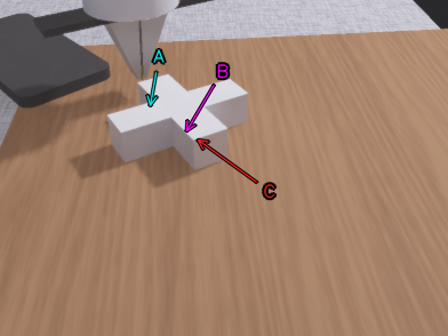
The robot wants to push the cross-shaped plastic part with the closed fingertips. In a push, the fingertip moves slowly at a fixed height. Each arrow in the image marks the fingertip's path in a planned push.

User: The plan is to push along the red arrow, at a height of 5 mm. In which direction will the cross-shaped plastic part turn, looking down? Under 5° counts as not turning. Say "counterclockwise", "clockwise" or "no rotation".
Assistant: no rotation
